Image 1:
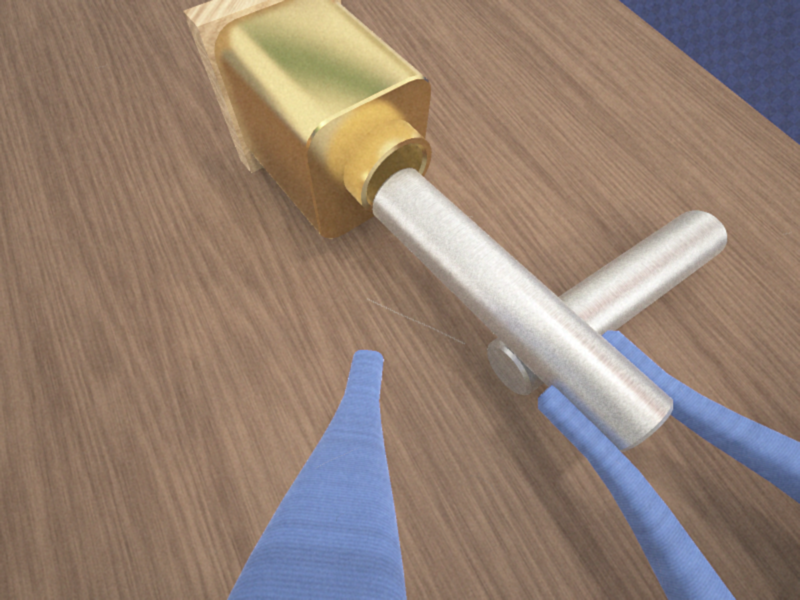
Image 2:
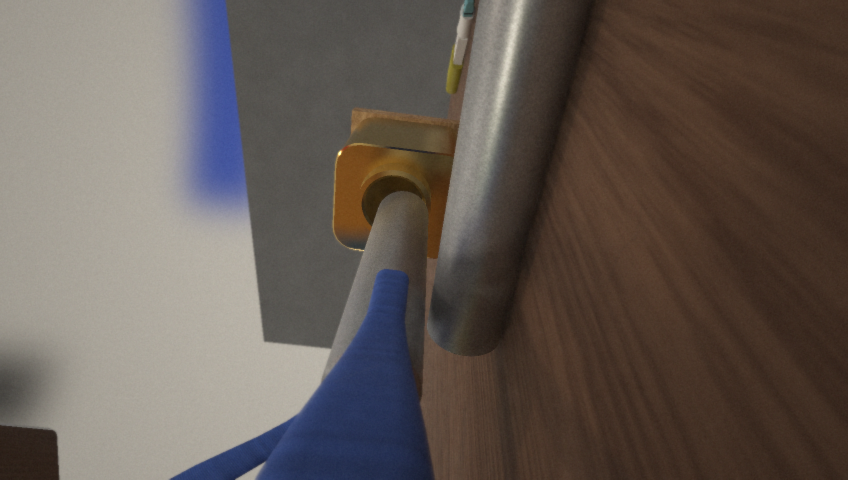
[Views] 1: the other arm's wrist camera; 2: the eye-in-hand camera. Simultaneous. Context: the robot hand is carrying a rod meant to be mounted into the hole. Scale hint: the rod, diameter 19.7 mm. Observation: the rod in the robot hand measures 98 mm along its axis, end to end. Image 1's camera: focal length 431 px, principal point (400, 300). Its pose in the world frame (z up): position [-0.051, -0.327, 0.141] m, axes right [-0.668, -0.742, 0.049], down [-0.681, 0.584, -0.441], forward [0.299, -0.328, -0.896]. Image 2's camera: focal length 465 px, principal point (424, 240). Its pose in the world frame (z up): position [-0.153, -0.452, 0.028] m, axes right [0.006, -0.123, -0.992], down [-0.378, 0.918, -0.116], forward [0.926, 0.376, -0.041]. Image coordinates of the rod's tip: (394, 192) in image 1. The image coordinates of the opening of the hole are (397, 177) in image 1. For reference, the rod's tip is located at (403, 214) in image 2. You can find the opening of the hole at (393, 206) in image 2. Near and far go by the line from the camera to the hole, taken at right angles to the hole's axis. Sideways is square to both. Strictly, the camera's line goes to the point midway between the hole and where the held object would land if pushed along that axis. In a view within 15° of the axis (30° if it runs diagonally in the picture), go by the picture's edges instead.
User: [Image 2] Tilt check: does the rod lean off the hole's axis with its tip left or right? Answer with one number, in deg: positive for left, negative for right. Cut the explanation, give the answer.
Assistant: -0.8

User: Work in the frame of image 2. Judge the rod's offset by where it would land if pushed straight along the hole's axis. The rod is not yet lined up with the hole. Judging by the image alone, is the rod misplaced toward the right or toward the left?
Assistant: Toward the right

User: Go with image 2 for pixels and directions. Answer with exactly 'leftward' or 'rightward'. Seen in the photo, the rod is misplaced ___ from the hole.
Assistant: rightward

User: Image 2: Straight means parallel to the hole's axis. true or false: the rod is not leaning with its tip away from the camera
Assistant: false

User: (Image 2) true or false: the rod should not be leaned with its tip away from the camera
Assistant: true

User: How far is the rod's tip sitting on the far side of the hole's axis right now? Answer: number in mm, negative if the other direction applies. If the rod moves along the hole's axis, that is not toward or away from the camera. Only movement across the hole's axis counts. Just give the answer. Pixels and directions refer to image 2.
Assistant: 2.2
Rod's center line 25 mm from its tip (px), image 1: (446, 241)
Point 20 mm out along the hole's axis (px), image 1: (437, 218)
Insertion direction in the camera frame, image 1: [-0.62, -0.72, 0.32]
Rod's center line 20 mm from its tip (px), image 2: (399, 234)
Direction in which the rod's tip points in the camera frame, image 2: [0.02, -0.40, 0.92]
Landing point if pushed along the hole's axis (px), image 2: (403, 213)
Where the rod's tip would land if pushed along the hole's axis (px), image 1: (390, 189)

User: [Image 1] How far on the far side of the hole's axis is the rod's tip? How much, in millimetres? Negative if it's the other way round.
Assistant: 2.2

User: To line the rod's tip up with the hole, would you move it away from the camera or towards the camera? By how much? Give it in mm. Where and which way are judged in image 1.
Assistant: 2.2 mm towards

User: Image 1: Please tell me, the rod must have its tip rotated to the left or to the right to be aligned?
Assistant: To the right.

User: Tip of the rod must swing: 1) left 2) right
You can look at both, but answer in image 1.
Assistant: 2
